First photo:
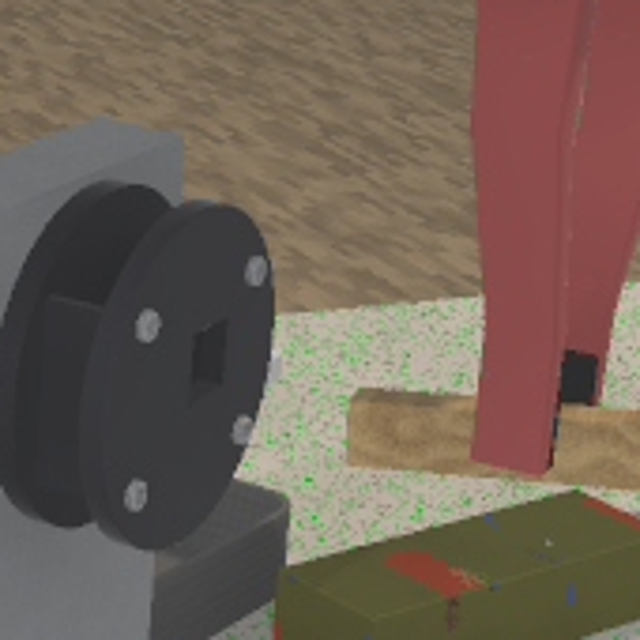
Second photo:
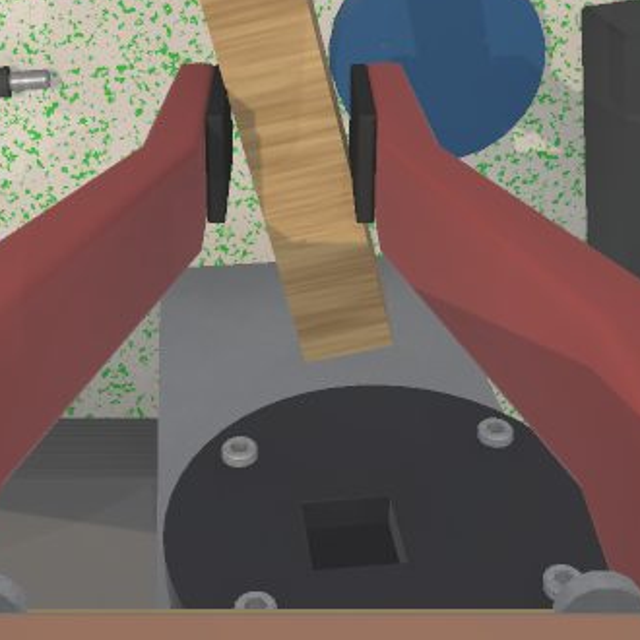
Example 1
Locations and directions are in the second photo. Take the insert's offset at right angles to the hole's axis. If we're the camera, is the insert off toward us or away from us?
away from us
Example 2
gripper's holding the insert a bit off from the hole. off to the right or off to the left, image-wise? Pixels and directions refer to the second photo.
to the left
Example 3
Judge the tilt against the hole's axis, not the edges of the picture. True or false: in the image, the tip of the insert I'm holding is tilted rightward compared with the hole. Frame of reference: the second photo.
True
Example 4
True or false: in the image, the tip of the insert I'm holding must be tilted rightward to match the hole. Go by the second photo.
False
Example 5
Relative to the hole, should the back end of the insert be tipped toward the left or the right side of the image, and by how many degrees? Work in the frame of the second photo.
Toward the right side, 13 degrees
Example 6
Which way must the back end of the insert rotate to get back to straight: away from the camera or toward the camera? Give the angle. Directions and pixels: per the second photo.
Away from the camera, 7°
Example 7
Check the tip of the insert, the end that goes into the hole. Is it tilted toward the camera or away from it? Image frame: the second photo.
Away from it
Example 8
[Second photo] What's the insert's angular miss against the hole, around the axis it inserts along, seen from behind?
6 degrees clockwise
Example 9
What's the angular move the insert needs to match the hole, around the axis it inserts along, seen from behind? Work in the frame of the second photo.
6 degrees counterclockwise
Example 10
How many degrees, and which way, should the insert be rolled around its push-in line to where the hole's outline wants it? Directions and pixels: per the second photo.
6° counterclockwise.
